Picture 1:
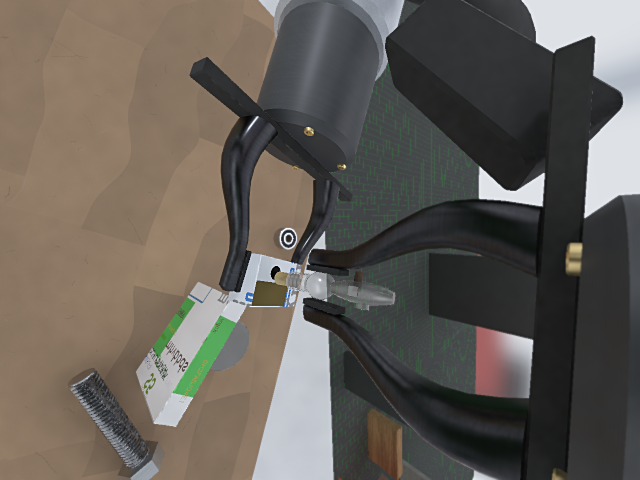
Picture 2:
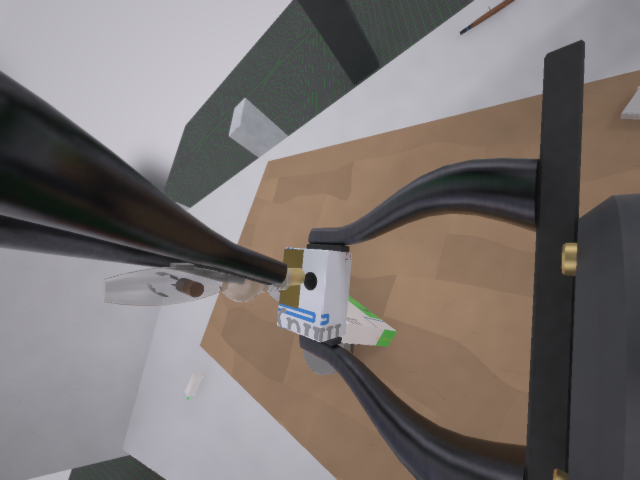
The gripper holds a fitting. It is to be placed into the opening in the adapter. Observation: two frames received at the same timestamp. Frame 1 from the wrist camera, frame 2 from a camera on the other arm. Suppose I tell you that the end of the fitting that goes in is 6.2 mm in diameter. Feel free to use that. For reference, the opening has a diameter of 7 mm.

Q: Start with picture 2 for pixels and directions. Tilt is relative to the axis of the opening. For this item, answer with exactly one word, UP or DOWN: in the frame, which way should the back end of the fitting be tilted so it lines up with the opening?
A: UP
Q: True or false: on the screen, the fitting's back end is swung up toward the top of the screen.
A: False
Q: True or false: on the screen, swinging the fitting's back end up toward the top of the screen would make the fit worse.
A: False
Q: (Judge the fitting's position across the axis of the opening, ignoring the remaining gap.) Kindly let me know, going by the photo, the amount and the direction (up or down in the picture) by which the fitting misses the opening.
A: Up, 1.9 mm
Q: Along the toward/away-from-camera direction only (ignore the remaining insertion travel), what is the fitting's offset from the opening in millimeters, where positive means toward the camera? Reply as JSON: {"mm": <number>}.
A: {"mm": -1.9}
